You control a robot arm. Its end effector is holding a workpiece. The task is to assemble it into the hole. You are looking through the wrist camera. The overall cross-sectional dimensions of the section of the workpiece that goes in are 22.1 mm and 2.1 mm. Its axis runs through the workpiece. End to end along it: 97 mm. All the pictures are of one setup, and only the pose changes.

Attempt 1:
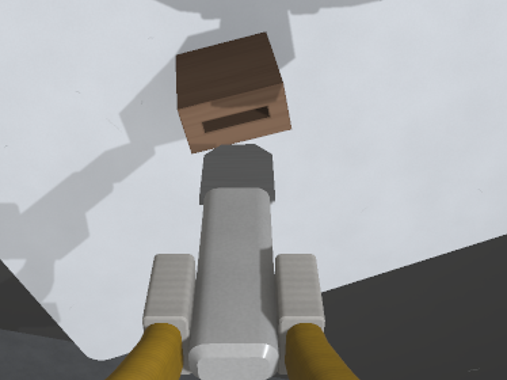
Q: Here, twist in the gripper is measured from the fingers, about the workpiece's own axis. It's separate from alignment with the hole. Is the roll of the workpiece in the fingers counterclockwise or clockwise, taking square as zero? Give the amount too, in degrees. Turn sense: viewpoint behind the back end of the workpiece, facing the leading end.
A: Counterclockwise, 1 deg
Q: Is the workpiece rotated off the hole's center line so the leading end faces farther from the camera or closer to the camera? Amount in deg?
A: Farther, 3 deg
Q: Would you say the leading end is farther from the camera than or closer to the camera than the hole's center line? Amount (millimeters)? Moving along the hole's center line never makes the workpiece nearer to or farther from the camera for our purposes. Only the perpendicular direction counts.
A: Closer, 2 mm
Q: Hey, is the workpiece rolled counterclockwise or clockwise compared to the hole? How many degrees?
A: Clockwise, 12 deg
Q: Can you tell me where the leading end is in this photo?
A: [238, 145]
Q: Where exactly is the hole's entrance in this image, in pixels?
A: [235, 120]

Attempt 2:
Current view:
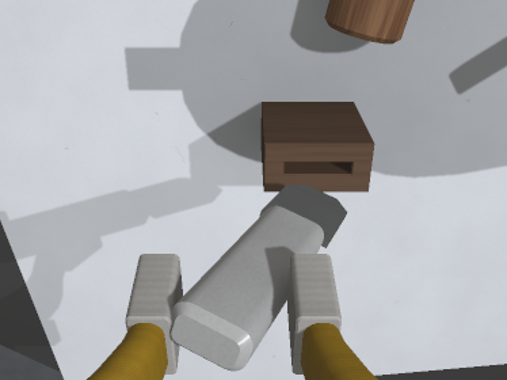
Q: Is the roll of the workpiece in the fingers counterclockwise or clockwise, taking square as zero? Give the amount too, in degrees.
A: Clockwise, 19 deg
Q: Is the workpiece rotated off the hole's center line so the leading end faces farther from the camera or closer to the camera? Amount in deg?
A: Farther, 12 deg
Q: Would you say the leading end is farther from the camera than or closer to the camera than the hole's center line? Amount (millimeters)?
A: Farther, 3 mm
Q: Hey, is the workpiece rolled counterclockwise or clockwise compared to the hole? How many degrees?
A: Clockwise, 17 deg
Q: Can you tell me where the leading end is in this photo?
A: [321, 193]
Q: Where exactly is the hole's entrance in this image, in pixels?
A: [317, 168]

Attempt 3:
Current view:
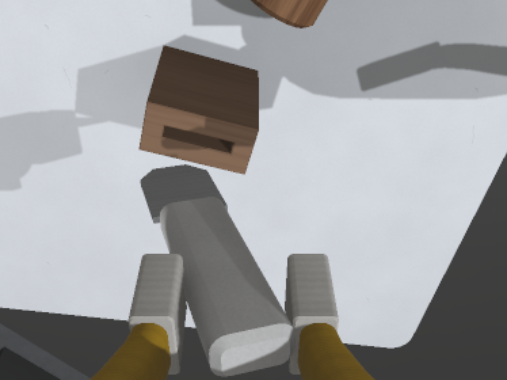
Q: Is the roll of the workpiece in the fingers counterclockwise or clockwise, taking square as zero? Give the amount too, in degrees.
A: Counterclockwise, 1 deg
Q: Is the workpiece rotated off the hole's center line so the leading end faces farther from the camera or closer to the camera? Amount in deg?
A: Farther, 12 deg
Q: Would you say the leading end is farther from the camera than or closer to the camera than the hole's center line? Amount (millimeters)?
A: Farther, 6 mm
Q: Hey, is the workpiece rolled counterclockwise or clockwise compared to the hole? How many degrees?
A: Counterclockwise, 15 deg
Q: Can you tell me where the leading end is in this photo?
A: [169, 168]
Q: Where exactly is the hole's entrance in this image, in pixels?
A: [198, 140]

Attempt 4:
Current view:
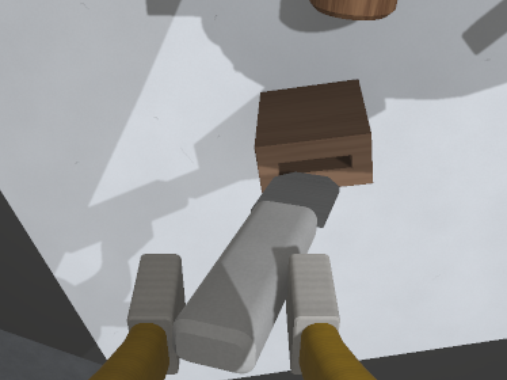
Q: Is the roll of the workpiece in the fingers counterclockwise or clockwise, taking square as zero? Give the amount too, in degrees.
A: Clockwise, 1 deg
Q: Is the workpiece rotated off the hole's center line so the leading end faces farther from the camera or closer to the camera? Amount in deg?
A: Farther, 8 deg
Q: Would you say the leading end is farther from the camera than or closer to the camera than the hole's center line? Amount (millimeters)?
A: Farther, 2 mm
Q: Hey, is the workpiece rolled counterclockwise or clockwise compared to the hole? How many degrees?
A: Clockwise, 9 deg
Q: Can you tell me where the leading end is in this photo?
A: [311, 175]
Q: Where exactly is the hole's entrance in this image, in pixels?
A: [314, 166]

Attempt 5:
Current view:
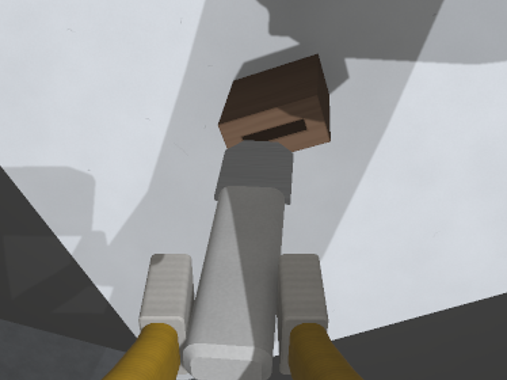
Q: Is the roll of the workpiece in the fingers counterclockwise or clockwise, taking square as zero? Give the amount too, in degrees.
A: 0 deg
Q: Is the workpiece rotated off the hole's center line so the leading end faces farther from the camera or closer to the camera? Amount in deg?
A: Closer, 4 deg
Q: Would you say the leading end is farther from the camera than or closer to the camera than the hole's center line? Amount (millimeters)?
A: Closer, 8 mm
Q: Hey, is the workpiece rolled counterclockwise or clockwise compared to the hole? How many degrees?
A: Clockwise, 20 deg
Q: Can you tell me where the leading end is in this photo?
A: [261, 142]
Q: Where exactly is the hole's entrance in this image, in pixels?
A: [274, 133]

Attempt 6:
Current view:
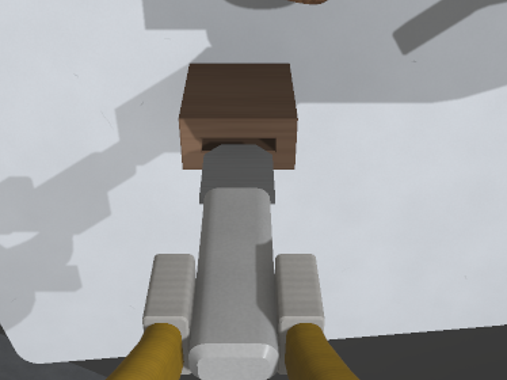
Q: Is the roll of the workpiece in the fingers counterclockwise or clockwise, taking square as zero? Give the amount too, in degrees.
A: 0 deg
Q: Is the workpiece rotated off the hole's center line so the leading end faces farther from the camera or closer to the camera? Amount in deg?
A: 0 deg
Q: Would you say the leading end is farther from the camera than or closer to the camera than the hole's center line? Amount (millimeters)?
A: 0 mm
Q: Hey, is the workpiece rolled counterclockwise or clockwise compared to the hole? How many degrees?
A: 0 deg
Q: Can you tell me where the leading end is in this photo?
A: [238, 145]
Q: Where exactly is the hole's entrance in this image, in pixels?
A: [238, 145]

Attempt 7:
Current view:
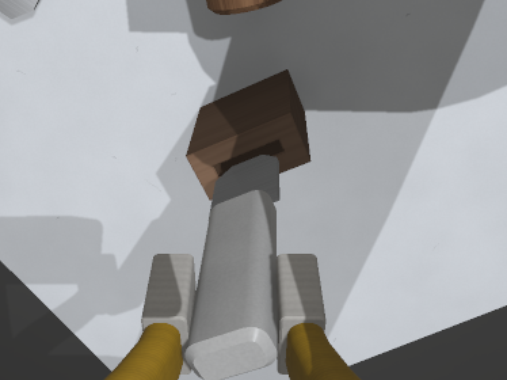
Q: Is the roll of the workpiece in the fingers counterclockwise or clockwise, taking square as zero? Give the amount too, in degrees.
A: Counterclockwise, 24 deg
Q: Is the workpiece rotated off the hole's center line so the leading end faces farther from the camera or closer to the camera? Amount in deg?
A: 0 deg
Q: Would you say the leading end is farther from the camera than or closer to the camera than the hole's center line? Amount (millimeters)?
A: 0 mm
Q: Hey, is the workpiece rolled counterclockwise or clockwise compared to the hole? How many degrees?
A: 0 deg
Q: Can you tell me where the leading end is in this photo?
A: [247, 161]
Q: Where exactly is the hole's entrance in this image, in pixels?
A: [248, 159]

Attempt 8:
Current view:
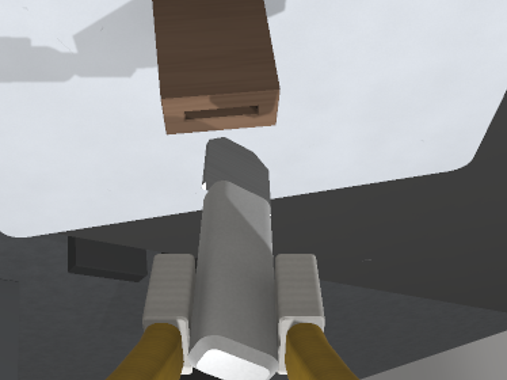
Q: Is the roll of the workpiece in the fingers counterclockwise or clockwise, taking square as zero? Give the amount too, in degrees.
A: Clockwise, 30 deg
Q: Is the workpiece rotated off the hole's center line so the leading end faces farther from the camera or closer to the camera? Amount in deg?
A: Farther, 28 deg
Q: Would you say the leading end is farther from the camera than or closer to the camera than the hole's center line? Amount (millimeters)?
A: Farther, 3 mm
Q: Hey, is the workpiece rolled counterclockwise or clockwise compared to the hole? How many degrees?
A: Clockwise, 30 deg
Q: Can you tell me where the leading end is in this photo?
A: [238, 145]
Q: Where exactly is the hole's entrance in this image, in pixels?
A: [221, 113]
